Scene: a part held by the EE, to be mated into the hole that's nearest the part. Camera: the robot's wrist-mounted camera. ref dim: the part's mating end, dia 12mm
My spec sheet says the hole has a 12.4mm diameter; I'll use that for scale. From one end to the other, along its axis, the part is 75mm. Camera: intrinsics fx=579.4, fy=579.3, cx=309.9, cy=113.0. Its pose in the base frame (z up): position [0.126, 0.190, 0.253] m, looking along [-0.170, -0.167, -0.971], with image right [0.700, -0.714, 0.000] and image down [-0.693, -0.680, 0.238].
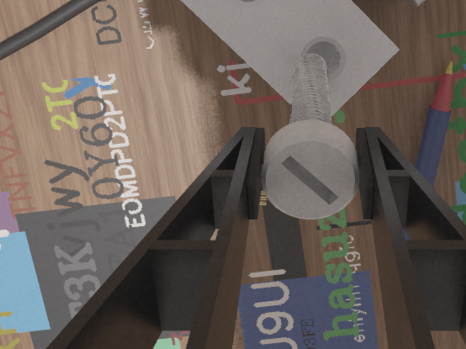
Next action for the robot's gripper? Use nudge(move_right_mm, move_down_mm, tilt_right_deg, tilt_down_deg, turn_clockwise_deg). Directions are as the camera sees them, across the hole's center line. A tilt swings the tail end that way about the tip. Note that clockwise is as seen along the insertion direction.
nudge(4.3, -2.8, 0, -10, 0)

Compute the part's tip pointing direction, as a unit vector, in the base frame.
[0.13, 0.12, -0.98]

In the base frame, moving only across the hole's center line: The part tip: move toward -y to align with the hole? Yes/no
yes

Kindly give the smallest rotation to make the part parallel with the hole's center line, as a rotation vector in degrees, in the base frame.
[-7, 8, 0]

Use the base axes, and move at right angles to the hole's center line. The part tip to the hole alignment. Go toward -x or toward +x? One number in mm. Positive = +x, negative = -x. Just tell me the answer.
+5

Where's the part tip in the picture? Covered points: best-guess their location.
(311, 69)

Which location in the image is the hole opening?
(323, 59)

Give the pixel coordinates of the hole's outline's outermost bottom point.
(323, 76)

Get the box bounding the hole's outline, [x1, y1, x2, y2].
[305, 42, 340, 76]

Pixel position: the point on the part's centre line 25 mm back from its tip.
(310, 96)

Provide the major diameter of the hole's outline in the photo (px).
35

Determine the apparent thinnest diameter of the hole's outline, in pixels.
35

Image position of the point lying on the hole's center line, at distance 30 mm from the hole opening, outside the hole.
(325, 74)

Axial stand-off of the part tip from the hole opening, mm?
Hard to tell when looking along the axis: probably 0 to 9 mm. A look from the side would help.

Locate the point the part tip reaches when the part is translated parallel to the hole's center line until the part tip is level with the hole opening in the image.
(311, 67)

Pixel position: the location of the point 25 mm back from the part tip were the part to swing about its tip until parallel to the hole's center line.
(311, 82)

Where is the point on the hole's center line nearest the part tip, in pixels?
(323, 61)
